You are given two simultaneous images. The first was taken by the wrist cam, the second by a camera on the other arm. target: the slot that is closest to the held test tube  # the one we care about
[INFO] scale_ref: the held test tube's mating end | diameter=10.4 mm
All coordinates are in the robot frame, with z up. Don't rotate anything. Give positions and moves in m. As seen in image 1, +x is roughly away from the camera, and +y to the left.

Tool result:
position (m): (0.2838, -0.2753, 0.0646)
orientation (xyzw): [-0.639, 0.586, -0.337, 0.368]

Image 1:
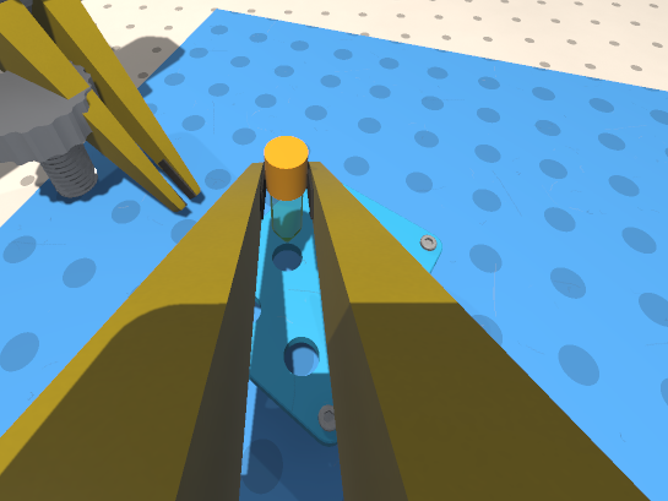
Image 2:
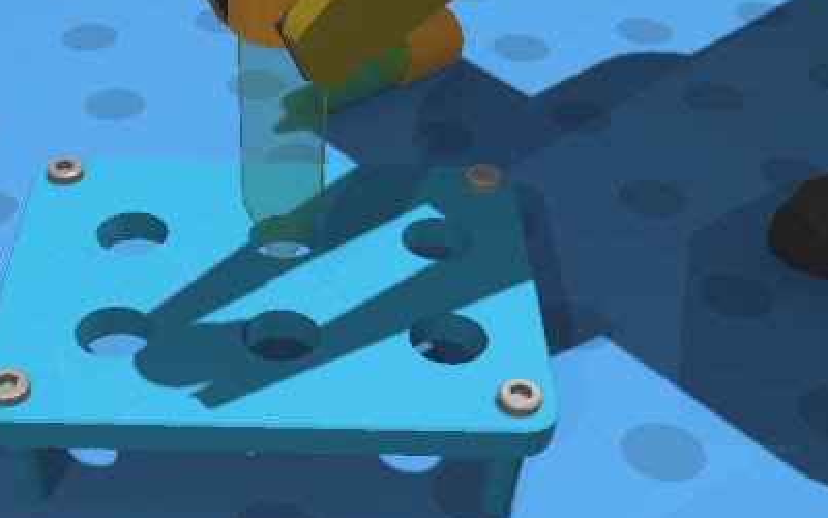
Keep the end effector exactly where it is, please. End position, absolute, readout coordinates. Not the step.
(0.2838, -0.2753, 0.0646)
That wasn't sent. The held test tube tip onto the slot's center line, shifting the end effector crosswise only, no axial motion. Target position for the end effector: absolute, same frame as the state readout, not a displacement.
(0.2839, -0.2753, 0.0646)
